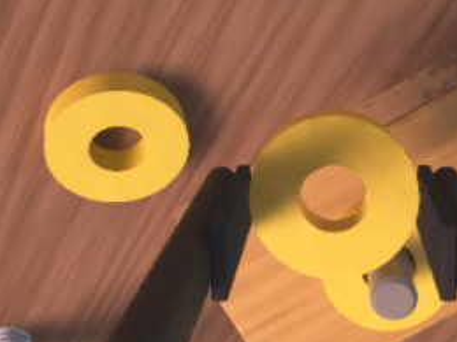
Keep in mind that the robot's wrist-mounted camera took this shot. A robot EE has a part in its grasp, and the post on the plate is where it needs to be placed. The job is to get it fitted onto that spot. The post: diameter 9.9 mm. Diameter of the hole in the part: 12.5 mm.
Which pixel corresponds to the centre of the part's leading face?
(333, 188)

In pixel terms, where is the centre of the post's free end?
(394, 300)

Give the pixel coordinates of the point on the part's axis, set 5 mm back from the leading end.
(333, 195)

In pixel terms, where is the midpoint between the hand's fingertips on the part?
(333, 195)

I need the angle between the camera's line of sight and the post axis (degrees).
23.6

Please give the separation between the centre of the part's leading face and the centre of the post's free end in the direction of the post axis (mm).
8

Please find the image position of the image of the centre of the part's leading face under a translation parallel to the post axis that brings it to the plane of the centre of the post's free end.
(333, 177)

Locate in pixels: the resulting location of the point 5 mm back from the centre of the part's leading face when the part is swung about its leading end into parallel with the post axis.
(333, 195)

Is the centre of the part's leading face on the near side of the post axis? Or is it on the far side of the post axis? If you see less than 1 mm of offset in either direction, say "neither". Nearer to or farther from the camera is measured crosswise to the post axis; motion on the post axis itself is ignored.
near side

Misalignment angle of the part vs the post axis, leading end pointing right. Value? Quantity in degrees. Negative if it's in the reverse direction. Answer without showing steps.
-0.1
